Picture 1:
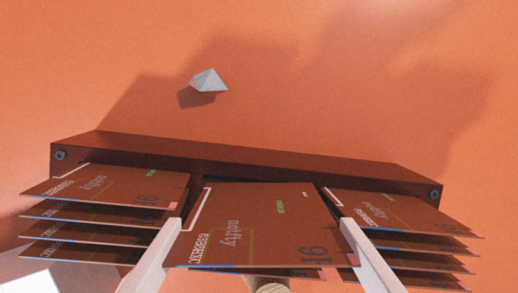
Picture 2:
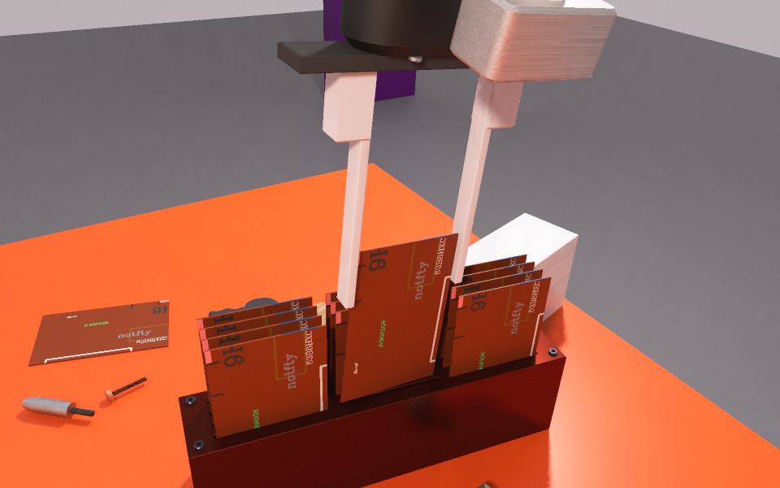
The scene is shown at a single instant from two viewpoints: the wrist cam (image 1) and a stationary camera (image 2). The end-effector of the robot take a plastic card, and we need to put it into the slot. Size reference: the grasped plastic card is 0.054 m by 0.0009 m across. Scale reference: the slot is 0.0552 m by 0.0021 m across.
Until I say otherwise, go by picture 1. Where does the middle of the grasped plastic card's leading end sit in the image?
(259, 183)
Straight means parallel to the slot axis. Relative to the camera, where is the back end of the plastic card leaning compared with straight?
Toward the camera
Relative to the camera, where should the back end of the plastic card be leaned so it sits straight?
Away from the camera
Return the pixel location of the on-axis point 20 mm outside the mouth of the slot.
(259, 193)
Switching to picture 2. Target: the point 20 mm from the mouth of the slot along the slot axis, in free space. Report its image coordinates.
(392, 361)
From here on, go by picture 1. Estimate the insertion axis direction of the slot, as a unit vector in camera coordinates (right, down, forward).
[-0.07, -0.17, 0.98]
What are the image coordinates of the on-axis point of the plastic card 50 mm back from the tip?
(260, 218)
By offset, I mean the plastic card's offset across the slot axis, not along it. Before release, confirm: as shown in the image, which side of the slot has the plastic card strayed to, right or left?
Right
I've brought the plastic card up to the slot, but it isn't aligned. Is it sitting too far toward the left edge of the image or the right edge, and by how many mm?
The right edge, 1 mm
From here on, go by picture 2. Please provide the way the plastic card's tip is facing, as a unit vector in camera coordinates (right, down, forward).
[-0.11, 0.87, 0.49]
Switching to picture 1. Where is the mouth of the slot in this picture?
(256, 182)
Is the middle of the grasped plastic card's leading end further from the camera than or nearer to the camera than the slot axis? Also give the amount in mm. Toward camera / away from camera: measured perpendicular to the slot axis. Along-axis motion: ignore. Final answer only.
further, 1 mm
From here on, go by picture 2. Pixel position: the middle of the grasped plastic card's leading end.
(388, 387)
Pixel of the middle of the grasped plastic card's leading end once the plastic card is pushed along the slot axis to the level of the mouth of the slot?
(388, 390)
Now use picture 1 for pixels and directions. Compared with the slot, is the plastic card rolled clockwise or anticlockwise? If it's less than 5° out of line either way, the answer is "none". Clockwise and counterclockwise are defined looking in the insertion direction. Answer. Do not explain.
anticlockwise
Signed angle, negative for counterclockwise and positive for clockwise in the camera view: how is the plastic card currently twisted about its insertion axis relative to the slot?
-7°
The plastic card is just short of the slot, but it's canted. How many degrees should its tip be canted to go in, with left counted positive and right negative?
+4°
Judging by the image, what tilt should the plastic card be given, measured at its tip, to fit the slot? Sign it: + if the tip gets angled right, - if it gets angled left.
-4°
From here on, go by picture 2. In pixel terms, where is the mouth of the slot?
(390, 390)
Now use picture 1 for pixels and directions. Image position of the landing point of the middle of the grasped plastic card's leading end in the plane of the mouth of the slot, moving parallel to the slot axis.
(259, 182)
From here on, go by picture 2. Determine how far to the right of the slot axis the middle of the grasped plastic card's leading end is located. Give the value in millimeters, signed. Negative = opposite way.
-1
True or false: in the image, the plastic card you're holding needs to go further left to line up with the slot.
False
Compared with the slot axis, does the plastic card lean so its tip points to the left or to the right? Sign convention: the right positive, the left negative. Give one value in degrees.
-4
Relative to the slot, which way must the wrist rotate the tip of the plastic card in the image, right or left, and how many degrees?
Right, 4 degrees
